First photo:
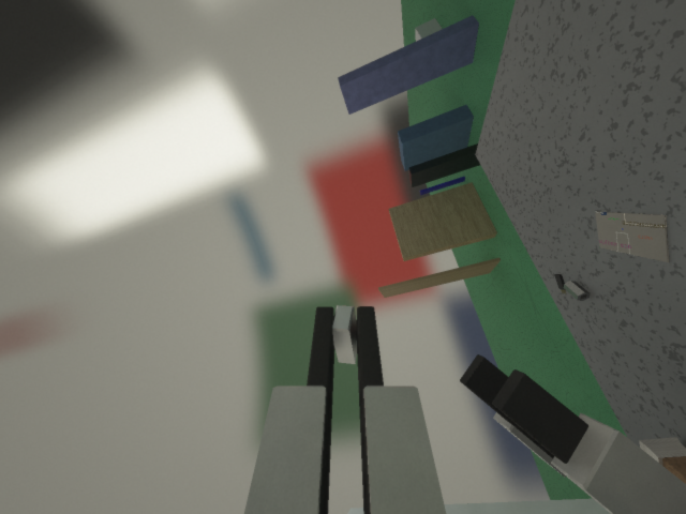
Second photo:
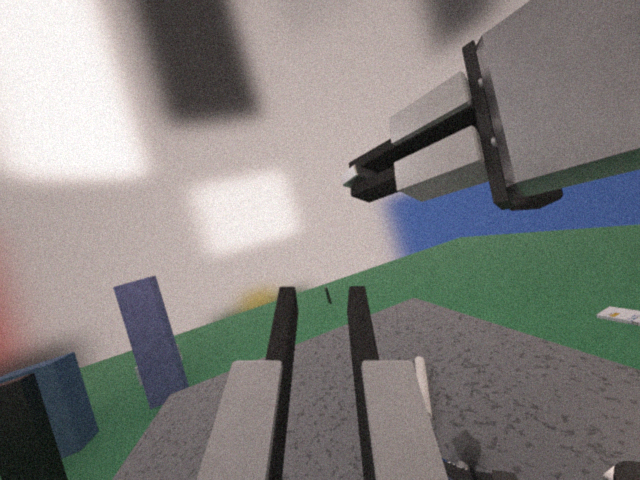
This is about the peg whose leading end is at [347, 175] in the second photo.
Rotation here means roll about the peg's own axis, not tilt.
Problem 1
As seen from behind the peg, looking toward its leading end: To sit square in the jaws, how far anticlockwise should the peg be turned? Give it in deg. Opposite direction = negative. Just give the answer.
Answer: 10
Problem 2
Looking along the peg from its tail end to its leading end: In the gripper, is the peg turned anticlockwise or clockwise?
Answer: Clockwise
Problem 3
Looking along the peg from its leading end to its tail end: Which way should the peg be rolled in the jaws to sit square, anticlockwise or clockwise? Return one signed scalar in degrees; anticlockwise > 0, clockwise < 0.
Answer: -10
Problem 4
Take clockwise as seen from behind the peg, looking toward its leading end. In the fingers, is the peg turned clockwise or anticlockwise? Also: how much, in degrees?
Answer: Clockwise, 10 deg
